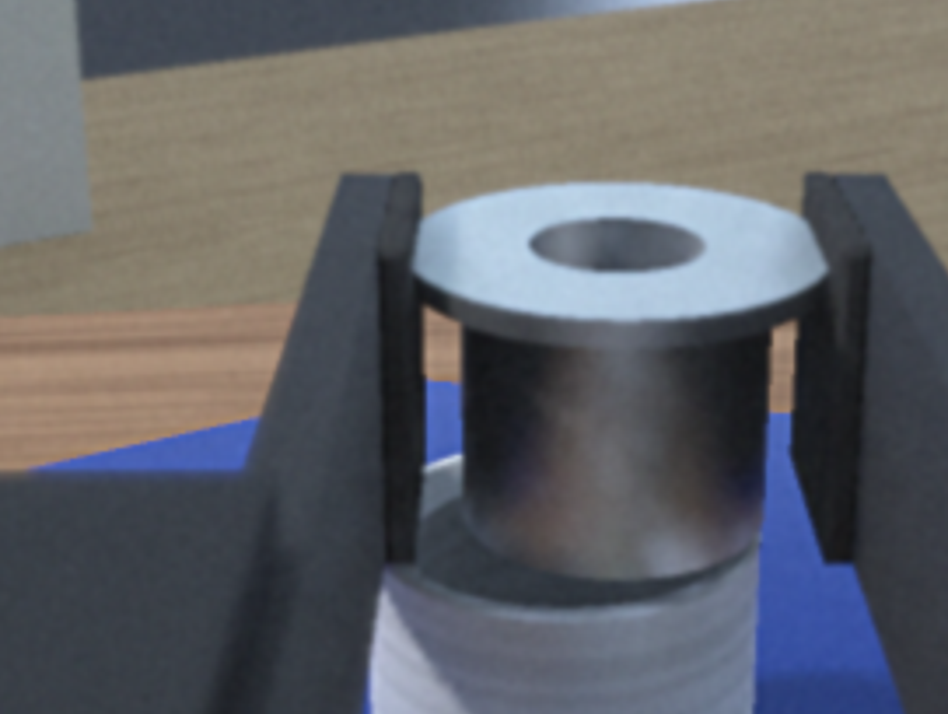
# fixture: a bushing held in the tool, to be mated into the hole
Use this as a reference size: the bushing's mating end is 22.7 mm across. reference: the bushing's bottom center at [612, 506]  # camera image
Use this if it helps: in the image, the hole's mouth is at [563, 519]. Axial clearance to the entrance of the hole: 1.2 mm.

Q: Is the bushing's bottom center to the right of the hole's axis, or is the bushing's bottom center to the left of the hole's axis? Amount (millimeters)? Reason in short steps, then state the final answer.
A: Bottom at [612, 506], hole at [563, 519]
Gap along the axis ≈ 1.2 mm
Pushed straight in, it lands at [612, 520]
Its miss has a component of 49.4 px right
Scale that way ≈ 13.24 px/mm
Offset = 49.4 / 13.24 = 3.7 mm
Final answer: 3.7 mm right

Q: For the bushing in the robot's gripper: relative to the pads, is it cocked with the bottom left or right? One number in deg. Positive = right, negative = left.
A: 0

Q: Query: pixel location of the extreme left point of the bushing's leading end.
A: [462, 504]

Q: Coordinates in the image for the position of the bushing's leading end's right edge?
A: [763, 509]

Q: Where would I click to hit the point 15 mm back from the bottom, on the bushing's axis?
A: [615, 320]

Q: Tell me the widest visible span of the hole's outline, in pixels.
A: 307

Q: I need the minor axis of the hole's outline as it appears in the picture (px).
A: 138

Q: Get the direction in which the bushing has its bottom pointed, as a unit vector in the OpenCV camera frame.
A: [0.00, 0.94, 0.33]

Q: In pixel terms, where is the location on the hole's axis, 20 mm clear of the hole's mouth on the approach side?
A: [564, 269]
